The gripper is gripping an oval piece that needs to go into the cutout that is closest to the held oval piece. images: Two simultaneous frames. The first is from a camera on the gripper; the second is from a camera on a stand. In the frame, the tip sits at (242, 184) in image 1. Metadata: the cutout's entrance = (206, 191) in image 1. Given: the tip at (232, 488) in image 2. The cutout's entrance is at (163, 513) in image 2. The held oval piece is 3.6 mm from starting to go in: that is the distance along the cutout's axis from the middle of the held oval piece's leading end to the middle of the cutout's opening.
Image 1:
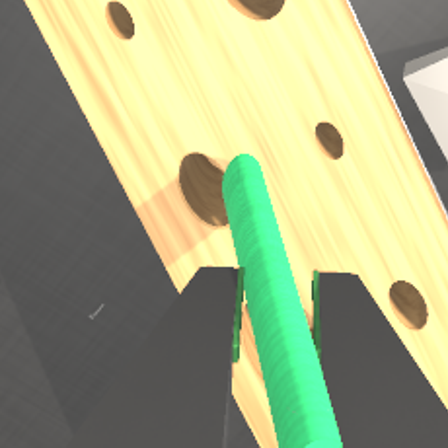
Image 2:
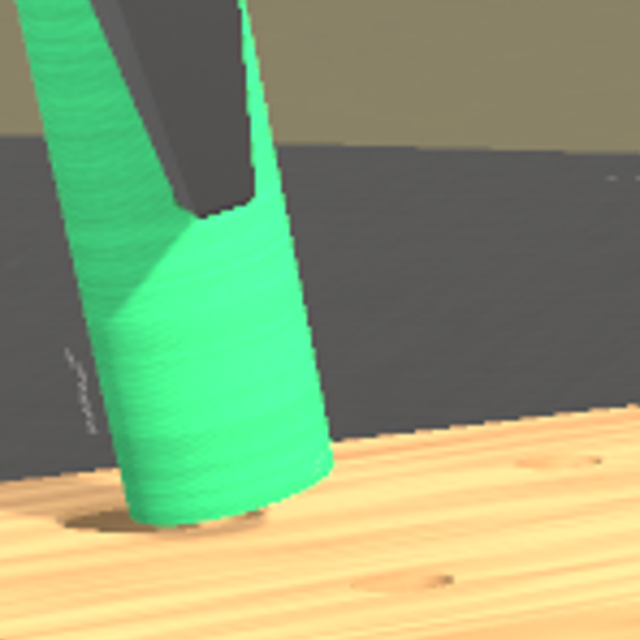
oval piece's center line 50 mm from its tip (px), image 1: (300, 406)
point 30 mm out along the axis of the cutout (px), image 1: (188, 269)
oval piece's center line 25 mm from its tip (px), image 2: (171, 194)
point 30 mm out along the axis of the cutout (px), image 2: (172, 130)
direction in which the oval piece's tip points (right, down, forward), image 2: [0.16, 0.87, 0.47]
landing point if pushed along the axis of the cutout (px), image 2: (230, 533)
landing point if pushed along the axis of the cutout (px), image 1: (243, 176)
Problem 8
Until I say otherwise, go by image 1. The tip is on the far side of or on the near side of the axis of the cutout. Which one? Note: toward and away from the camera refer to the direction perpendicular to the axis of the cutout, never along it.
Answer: near side
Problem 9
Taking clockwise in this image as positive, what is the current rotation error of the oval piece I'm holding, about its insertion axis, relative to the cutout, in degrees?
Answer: +26°
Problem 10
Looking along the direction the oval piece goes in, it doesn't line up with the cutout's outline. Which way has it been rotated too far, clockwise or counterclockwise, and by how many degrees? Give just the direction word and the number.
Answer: clockwise 26
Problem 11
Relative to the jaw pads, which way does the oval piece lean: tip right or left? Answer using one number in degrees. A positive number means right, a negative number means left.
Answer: -13
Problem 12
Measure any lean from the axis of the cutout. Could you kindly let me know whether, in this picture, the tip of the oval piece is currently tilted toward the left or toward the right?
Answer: The tip is tilted toward the left.
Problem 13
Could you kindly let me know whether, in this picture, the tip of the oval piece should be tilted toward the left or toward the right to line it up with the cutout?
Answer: The tip should be tilted toward the right.
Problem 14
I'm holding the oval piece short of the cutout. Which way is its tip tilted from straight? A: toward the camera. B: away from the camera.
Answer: A
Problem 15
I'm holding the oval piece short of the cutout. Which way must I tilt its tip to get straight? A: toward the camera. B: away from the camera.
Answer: B
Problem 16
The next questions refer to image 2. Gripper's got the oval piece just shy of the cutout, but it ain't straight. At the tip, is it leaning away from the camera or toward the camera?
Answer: Away
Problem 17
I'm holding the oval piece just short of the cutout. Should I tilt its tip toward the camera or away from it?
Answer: Toward the camera.
